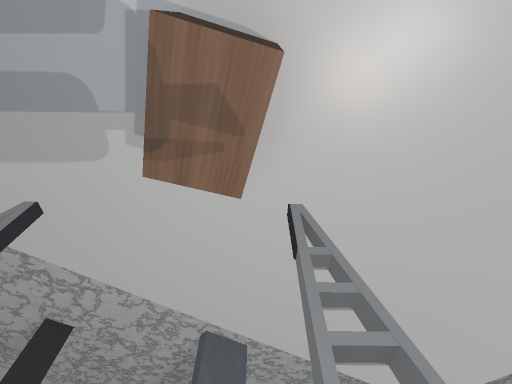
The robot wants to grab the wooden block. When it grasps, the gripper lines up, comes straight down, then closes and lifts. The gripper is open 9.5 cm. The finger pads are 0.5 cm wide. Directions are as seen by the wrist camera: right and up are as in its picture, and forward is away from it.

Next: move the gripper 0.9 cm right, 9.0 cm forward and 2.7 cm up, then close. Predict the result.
It slips out as the fingers close.

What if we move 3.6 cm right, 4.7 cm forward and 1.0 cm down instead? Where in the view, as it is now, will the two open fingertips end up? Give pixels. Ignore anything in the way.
[173, 220] and [342, 221]
